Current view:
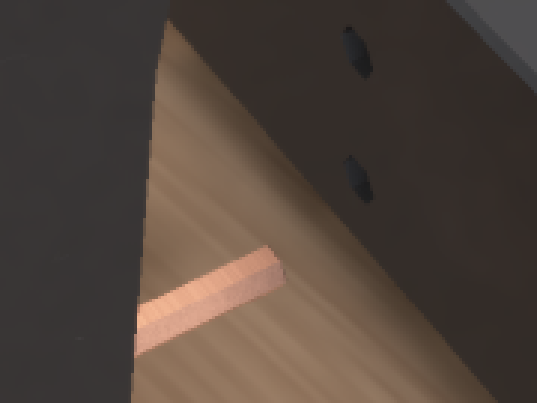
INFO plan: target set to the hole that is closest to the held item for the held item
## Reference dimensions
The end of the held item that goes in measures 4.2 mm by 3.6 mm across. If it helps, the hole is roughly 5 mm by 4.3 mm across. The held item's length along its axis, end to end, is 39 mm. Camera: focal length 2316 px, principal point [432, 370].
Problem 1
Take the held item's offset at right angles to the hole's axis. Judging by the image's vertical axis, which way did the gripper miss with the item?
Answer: Down

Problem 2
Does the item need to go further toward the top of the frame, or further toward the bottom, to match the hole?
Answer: Further toward the top

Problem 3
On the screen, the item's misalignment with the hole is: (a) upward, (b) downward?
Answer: (b) downward

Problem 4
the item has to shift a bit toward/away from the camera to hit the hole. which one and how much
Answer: toward, 1.1 mm

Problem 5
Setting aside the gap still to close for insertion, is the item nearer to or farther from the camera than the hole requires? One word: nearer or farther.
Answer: farther
